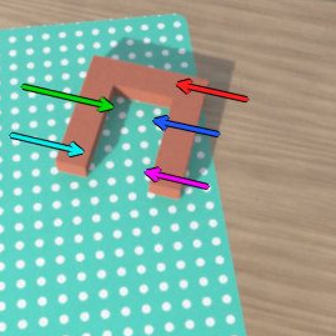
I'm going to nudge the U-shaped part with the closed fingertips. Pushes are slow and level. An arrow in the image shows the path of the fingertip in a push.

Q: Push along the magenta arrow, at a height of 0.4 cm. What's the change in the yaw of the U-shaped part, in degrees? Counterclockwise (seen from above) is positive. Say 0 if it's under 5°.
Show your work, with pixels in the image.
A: The push goes from (206, 186) to (147, 172).
In the image, it goes mostly left.
The center of mass is at (137, 116).
The push's line passes below the center of mass.
Pushing left, below the center of mass, turns it clockwise.
Answer: -18
